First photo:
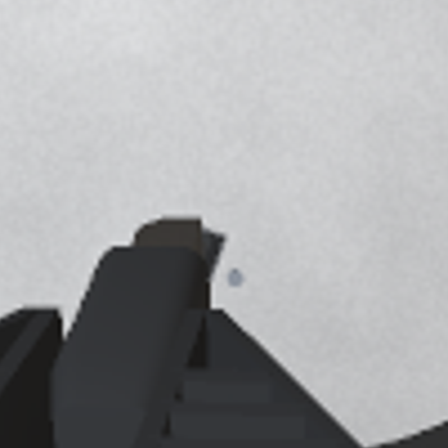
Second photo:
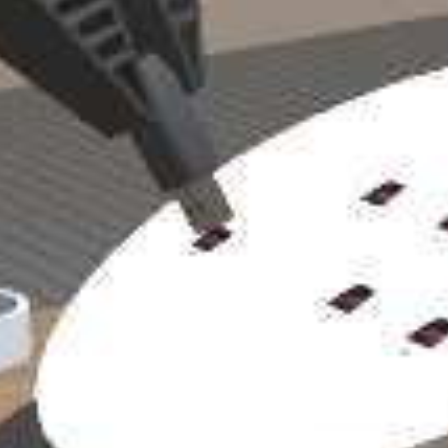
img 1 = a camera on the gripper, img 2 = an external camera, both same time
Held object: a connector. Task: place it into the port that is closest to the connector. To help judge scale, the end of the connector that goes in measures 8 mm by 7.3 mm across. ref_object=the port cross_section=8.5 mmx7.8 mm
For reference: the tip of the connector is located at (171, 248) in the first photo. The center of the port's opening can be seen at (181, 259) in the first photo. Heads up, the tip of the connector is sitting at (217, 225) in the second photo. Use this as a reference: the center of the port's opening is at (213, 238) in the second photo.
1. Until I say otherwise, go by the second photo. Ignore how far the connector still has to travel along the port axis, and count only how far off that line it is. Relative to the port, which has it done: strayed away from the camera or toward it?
toward
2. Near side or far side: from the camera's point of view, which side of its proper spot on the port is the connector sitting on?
Near side
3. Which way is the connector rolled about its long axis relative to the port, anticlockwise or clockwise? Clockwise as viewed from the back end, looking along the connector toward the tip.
Anticlockwise
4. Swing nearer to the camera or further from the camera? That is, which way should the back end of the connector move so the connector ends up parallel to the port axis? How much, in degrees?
16° nearer
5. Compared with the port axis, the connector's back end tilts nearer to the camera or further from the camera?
Further
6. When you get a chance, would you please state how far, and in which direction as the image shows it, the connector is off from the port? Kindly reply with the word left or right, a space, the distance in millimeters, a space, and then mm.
right 2.2 mm
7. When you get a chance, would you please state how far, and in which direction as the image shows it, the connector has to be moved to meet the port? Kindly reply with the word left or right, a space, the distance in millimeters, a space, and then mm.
left 2.2 mm
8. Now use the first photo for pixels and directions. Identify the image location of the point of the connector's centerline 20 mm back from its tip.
(144, 335)
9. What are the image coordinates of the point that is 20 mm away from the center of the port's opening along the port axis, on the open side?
(185, 304)
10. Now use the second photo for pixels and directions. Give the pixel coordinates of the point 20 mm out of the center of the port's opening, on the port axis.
(175, 164)
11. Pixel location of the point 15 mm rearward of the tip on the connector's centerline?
(185, 165)
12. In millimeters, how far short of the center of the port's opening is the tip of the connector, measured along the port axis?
2.9 mm
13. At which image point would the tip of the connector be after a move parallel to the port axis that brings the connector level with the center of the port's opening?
(222, 235)
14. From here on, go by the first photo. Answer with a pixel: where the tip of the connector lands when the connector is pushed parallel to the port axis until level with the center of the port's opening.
(171, 243)
